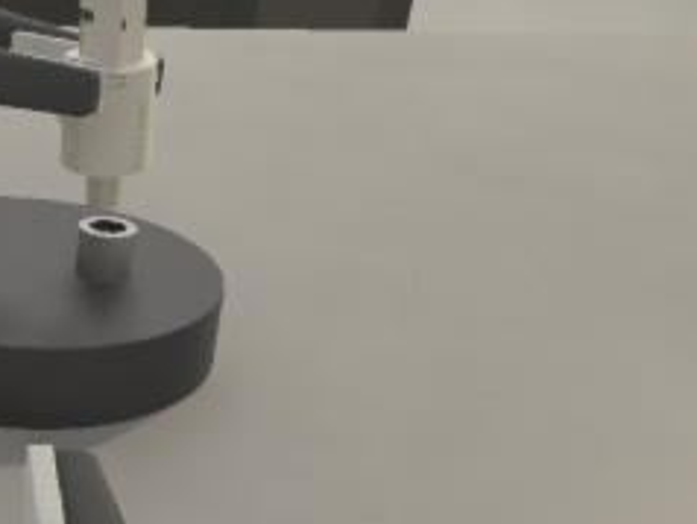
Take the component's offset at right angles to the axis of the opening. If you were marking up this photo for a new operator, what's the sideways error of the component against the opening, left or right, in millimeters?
Left, 2 mm
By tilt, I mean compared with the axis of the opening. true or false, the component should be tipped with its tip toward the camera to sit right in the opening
true
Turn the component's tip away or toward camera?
toward
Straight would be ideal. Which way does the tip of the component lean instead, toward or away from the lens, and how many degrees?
Away from the lens, 5°
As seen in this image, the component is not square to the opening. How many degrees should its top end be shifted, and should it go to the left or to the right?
3 degrees, to the right
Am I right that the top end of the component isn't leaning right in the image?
Yes
